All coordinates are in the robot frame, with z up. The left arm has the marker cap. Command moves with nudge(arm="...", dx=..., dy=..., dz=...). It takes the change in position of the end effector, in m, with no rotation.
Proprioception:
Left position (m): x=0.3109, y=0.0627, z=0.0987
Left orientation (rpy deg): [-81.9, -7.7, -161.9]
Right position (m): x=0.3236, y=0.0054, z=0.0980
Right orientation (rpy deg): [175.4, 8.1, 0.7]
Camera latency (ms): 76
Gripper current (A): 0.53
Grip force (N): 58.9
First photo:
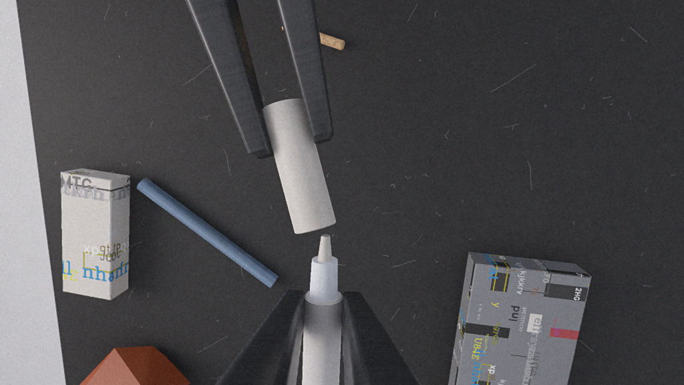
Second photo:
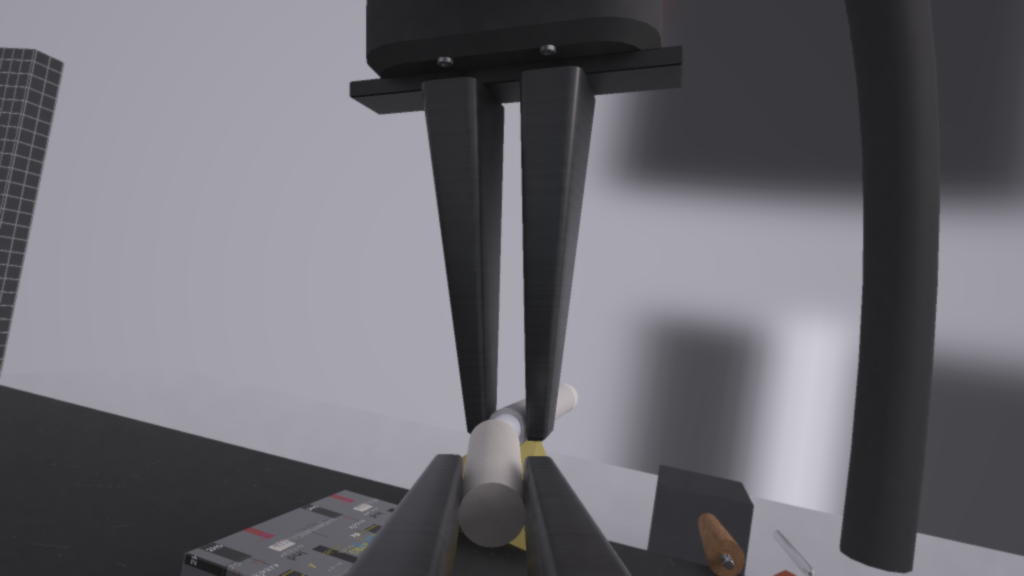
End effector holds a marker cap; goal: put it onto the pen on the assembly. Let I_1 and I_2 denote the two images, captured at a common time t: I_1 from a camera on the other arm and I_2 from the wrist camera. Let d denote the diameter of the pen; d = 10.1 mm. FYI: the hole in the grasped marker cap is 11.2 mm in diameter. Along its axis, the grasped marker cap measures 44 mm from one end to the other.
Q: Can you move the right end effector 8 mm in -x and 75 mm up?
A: nudge(arm="right", dx=-0.0080, dy=0.0000, dz=0.0750)
